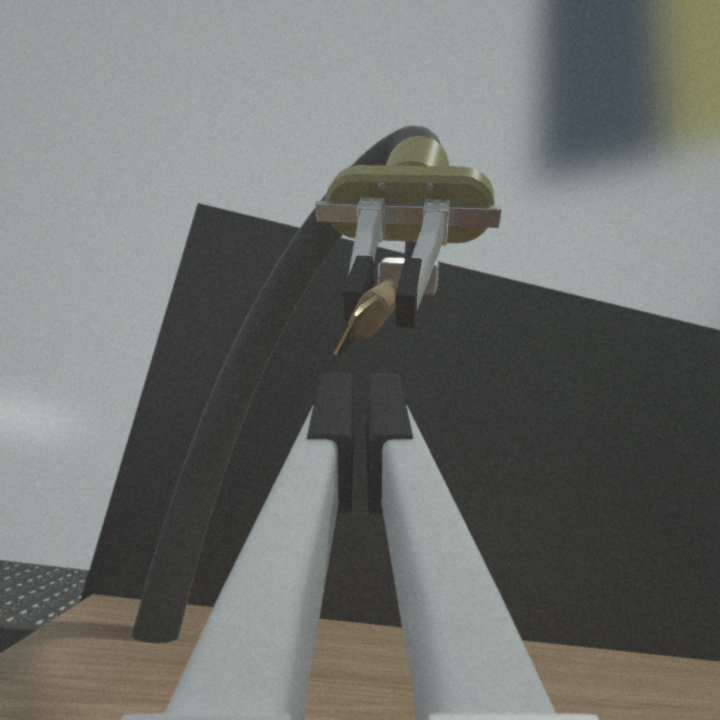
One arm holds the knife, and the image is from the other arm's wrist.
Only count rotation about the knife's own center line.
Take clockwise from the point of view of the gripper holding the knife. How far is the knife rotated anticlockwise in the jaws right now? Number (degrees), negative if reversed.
+26
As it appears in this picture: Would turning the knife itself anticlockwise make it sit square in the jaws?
Yes
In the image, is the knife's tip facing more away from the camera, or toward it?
Toward
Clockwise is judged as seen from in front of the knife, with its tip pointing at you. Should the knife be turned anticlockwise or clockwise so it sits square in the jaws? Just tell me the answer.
Anticlockwise
